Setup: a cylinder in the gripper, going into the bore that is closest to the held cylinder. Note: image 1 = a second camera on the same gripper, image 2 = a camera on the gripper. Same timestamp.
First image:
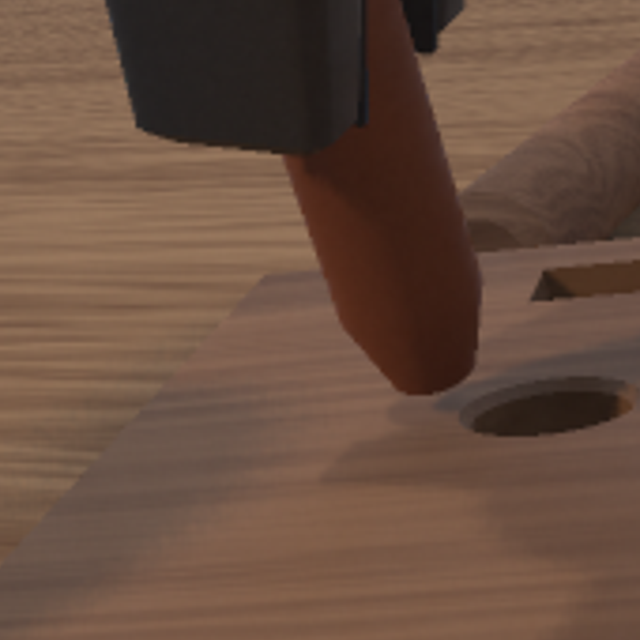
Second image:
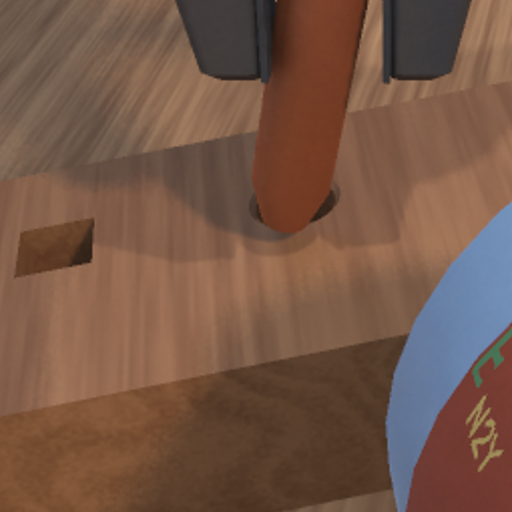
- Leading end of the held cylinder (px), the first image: (433, 369)
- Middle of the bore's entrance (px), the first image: (549, 405)
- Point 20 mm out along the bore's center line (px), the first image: (497, 4)
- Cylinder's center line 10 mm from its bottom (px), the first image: (380, 203)
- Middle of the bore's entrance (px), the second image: (294, 199)
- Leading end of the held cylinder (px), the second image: (284, 218)
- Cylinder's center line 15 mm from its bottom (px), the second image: (307, 86)
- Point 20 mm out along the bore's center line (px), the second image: (252, 20)
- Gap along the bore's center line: 2 mm
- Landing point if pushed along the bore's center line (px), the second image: (289, 235)
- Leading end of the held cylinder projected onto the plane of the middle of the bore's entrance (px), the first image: (439, 408)
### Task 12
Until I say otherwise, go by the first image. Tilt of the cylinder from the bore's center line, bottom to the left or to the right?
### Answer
Right
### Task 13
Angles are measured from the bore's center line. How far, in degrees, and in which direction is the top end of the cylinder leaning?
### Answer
8° to the left
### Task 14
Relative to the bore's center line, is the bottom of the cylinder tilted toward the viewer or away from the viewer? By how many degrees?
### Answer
18° away
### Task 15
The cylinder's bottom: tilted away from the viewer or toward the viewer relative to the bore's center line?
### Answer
Away
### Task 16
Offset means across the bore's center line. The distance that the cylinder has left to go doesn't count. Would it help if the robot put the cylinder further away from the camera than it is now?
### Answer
No
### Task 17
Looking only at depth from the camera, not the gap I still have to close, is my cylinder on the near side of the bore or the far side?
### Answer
It's on the far side.
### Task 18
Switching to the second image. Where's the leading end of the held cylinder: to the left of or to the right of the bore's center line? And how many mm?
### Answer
1 mm left
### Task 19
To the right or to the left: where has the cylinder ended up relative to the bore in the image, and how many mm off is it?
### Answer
To the left, 1 mm
